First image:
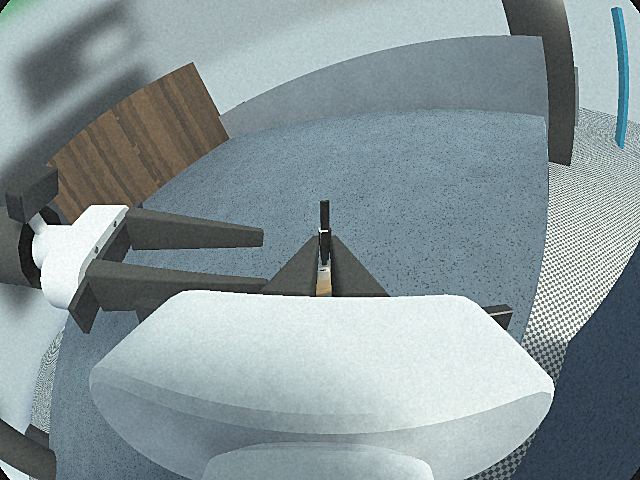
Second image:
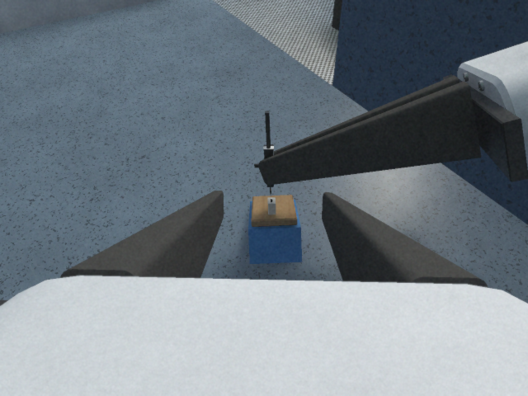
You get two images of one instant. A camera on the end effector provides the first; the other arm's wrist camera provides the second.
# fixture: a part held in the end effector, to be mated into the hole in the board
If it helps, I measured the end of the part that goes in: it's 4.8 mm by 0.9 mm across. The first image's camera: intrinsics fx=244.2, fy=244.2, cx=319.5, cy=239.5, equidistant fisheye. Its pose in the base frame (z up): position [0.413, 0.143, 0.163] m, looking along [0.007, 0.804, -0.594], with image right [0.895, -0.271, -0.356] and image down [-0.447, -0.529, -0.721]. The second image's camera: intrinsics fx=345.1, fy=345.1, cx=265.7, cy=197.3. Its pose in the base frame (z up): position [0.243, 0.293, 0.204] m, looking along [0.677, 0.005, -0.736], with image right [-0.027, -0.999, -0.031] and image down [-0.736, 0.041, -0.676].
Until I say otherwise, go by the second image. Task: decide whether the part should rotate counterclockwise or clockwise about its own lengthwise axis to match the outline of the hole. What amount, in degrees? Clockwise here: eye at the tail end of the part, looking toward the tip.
Hard to tell from this view: somewhere between 11 degrees clockwise and 30 degrees counterclockwise. A closer look or another angle would help.
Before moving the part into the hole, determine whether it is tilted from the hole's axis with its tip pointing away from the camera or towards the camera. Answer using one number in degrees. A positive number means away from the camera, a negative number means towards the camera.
1
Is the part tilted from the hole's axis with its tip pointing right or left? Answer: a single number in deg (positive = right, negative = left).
0
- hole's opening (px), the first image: [323, 270]
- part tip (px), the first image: [324, 266]
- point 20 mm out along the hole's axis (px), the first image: [323, 250]
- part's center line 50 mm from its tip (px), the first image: [324, 211]
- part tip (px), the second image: [270, 195]
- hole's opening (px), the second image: [271, 200]
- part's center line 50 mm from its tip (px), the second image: [267, 124]
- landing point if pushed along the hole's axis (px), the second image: [270, 199]
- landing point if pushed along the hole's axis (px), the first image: [324, 269]
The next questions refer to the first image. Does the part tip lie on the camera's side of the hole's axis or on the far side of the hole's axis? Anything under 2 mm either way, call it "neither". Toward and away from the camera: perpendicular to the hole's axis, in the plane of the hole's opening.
neither
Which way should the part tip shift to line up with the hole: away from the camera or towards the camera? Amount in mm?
towards, 0.8 mm
